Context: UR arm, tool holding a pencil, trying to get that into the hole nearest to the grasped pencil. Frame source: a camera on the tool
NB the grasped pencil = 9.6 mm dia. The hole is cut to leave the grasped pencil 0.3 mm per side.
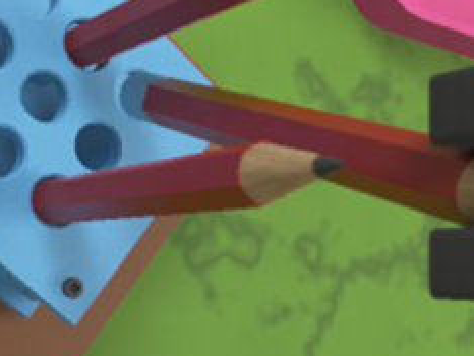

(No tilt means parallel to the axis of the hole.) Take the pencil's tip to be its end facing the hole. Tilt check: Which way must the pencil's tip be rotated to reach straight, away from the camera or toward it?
The tip must be rotated 8° toward the camera.
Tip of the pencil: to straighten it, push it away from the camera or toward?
Toward
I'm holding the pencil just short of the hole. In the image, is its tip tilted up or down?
Up
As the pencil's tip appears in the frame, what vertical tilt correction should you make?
Tip tilted down
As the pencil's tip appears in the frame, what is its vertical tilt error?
Tip tilted up
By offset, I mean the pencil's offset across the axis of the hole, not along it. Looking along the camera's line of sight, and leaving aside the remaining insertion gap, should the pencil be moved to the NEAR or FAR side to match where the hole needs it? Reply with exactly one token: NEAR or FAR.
FAR
